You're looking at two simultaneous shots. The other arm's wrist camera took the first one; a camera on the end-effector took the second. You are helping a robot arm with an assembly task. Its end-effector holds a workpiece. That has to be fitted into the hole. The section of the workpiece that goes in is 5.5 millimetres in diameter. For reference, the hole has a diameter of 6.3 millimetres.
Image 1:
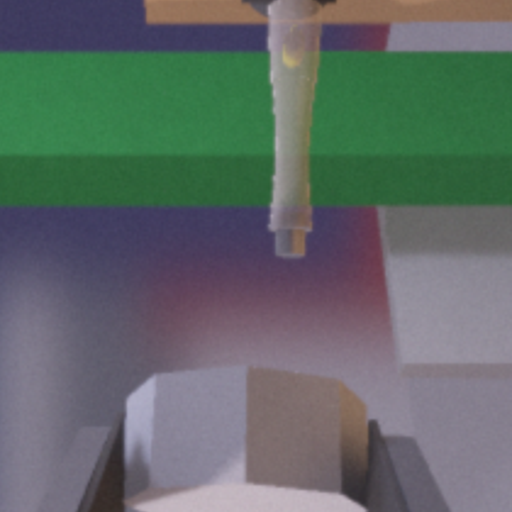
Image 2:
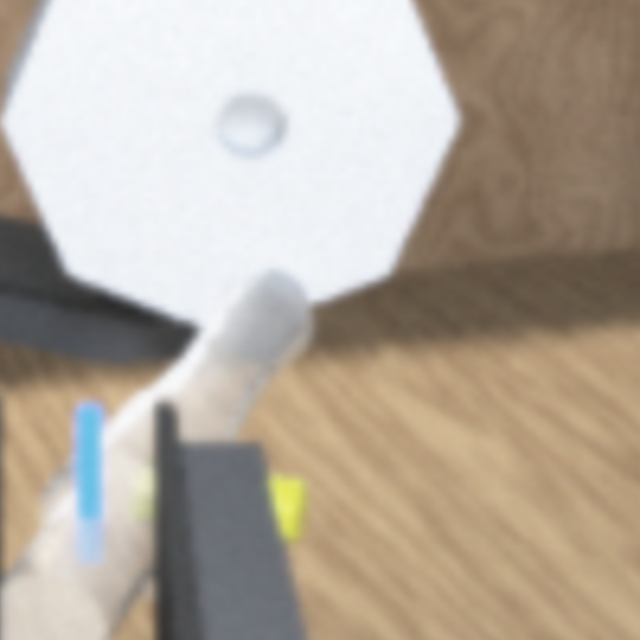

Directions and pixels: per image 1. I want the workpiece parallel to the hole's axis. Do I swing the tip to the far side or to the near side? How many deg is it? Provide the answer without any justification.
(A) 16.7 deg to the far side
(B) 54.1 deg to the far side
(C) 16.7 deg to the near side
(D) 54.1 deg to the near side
C

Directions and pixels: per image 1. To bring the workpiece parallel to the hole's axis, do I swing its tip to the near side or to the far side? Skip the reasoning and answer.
Near side

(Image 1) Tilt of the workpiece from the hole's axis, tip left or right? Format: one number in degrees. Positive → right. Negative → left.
-0.6

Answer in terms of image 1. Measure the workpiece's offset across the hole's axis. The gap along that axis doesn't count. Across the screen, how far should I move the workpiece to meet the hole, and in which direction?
7 mm to the left

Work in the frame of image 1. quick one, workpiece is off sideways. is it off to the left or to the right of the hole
to the right
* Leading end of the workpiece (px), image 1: [290, 255]
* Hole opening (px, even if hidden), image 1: [249, 404]
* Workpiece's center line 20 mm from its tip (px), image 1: [292, 149]
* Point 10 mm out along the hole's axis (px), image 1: [250, 350]
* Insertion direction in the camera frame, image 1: [-0.04, 0.92, -0.38]
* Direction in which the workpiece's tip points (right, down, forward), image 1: [-0.03, 0.99, -0.10]
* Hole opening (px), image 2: [251, 127]
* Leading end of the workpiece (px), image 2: [276, 300]
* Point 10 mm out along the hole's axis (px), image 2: [258, 155]
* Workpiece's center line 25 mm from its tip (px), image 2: [200, 406]
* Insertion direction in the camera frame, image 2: [0.09, -0.22, 0.97]
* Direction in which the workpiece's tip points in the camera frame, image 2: [0.37, -0.22, 0.90]
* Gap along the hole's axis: 2.9 cm
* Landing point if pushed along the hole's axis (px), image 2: [253, 200]
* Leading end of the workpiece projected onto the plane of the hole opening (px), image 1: [289, 406]
